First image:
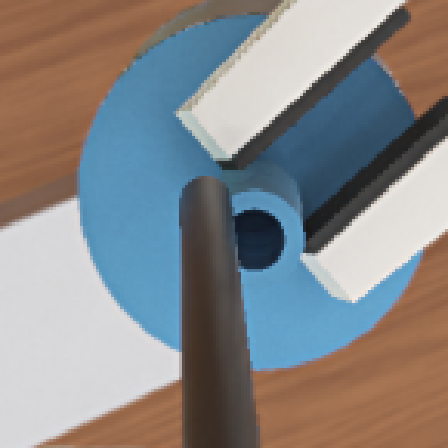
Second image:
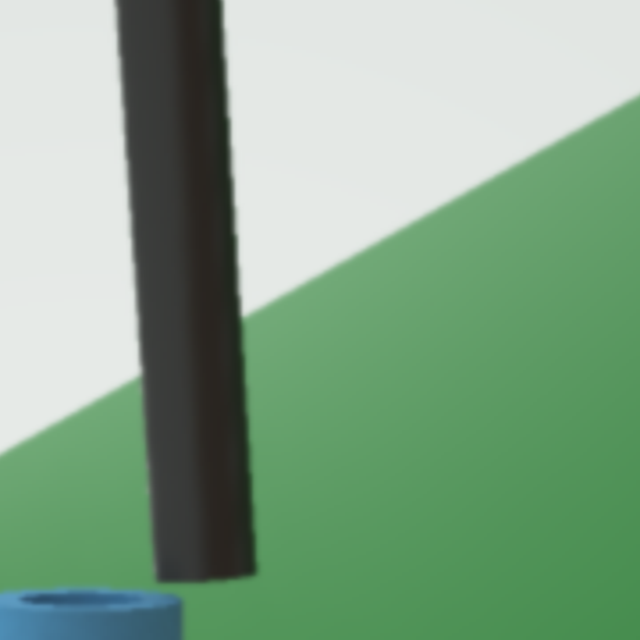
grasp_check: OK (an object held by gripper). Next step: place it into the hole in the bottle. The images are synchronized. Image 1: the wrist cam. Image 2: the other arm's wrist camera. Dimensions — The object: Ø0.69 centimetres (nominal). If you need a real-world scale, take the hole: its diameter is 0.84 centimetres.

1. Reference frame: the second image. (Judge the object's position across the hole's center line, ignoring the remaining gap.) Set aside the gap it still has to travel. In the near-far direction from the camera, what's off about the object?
It's too far from the camera.

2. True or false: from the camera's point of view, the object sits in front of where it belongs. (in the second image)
False

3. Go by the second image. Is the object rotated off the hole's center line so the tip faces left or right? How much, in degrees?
right, 4 deg

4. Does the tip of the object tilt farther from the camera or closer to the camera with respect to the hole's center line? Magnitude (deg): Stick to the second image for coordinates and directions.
0 deg

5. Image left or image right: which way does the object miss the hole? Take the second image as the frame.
Image right

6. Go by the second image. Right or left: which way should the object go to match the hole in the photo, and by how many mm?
Left, 8.2 mm
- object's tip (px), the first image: (205, 201)
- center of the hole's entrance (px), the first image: (254, 240)
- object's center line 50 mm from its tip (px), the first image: (212, 300)
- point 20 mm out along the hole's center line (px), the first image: (253, 268)
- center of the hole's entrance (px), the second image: (81, 599)
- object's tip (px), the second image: (205, 577)
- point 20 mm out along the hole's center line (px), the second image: (81, 288)
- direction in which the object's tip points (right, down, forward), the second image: [0.07, 0.98, 0.21]
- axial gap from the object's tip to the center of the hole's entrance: 1.3 mm
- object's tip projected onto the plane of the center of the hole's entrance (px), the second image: (205, 596)
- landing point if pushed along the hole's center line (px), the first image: (205, 200)

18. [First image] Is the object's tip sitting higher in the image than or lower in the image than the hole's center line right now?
higher

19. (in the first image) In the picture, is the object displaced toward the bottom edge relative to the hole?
No

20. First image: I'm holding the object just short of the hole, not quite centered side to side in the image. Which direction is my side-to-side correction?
Rightward.

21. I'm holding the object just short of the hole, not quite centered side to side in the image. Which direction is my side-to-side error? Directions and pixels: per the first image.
Leftward.
